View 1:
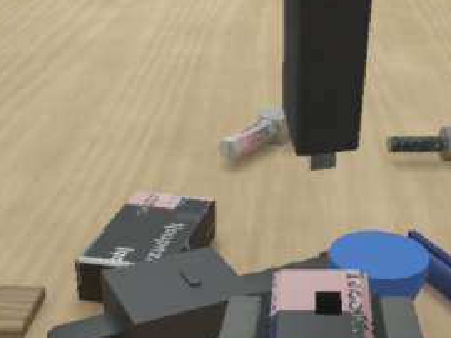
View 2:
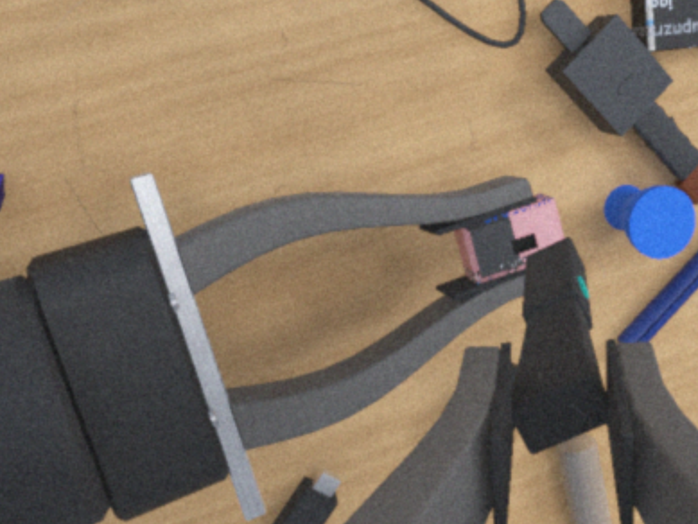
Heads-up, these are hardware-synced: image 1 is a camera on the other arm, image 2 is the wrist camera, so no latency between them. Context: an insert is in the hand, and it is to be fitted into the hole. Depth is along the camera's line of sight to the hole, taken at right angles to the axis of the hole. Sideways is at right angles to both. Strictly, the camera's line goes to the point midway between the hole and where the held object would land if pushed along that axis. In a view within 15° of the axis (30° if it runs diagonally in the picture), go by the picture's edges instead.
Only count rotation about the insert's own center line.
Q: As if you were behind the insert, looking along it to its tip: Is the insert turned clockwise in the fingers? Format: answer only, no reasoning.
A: no

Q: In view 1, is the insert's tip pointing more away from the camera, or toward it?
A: away

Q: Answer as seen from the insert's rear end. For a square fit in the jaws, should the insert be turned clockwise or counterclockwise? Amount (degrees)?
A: 23.6 degrees clockwise

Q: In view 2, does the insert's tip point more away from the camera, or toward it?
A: away

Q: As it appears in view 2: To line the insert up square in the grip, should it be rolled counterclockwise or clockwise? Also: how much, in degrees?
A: 23.6 degrees clockwise

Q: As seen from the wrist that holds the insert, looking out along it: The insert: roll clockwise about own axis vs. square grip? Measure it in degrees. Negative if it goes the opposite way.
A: -23.6
